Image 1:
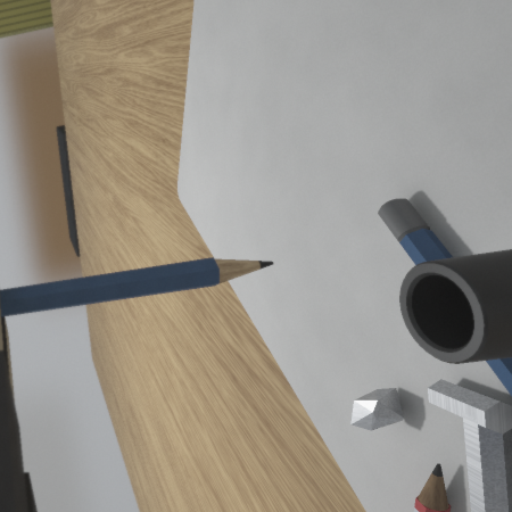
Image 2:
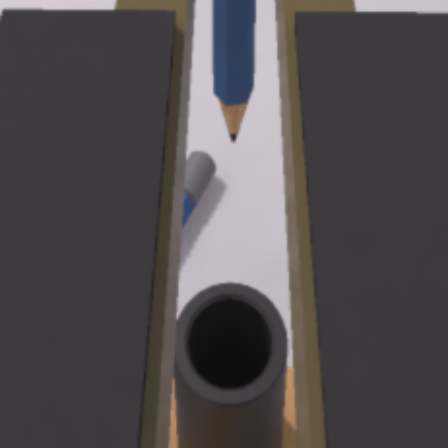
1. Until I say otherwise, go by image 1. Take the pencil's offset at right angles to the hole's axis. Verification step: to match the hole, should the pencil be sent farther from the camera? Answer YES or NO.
NO

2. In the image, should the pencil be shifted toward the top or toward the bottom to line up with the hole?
Toward the bottom

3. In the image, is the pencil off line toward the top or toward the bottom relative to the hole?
Toward the top

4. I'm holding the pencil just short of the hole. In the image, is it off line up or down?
up
